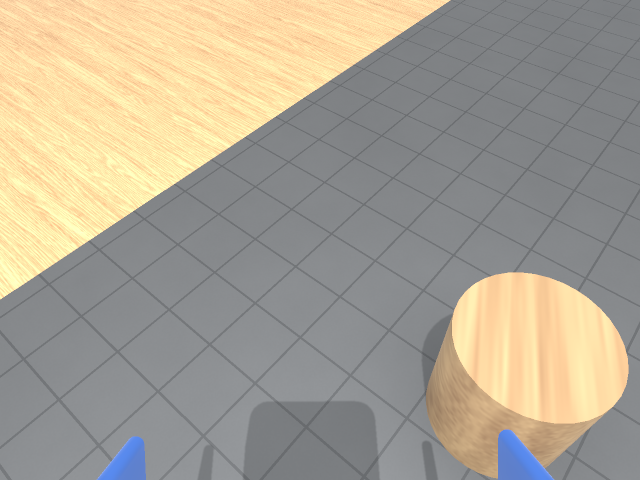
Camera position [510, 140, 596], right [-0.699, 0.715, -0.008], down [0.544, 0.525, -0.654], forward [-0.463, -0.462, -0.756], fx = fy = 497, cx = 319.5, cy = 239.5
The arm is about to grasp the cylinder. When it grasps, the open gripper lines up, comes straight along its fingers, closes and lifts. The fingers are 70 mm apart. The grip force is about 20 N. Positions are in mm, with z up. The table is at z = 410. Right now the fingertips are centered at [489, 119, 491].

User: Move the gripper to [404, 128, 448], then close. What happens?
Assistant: It's held firmly, and lifts cleanly.
